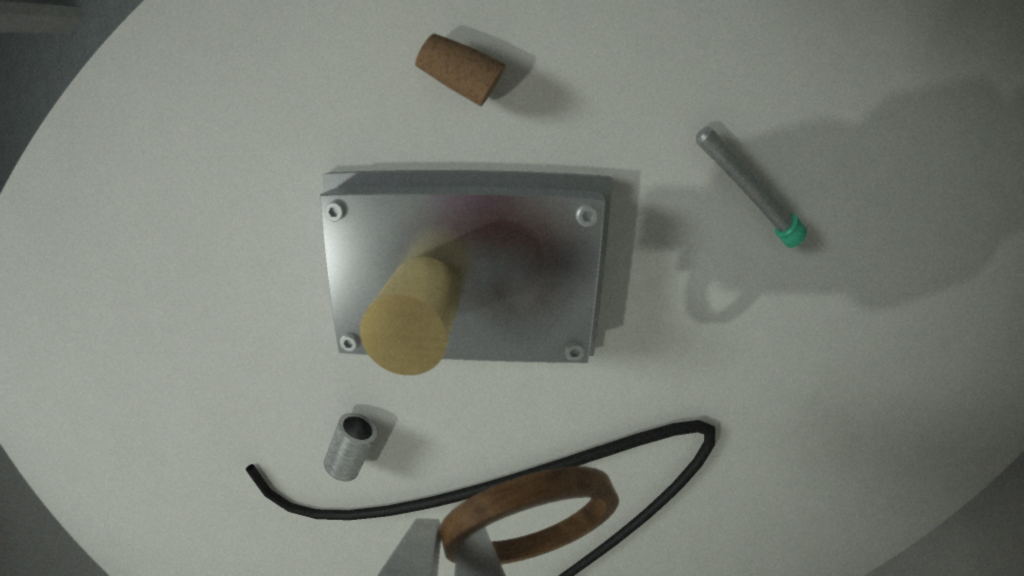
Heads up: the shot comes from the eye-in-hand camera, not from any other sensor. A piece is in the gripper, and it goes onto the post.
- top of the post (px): (402, 337)
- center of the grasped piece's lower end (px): (526, 512)
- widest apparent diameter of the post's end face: 90 px
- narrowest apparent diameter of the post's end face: 76 px
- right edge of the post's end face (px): (446, 346)
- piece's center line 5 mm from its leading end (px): (533, 531)
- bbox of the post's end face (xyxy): [359, 295, 446, 375]
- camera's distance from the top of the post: 11.5 cm
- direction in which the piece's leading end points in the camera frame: [-0.29, -0.60, 0.75]
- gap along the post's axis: 34.9 mm
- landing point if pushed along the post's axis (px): (524, 416)
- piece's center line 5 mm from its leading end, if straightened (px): (527, 529)

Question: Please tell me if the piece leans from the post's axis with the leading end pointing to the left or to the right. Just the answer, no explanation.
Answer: left

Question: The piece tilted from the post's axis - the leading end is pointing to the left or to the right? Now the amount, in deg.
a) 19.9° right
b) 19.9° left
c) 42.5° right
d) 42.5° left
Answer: b

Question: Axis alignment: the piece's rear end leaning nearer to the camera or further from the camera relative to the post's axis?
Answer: further

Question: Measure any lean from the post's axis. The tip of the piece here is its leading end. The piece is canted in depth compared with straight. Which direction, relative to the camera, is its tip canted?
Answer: Toward the camera

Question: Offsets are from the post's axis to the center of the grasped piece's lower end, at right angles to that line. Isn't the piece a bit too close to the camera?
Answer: No

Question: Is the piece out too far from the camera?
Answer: Yes
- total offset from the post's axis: 40.4 mm
